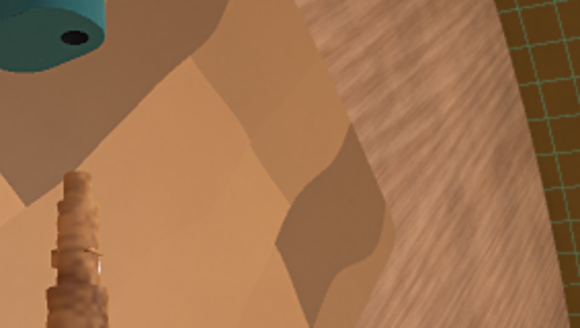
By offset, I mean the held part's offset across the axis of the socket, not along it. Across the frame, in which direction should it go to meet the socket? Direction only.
left

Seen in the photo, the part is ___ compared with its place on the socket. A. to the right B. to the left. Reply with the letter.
A
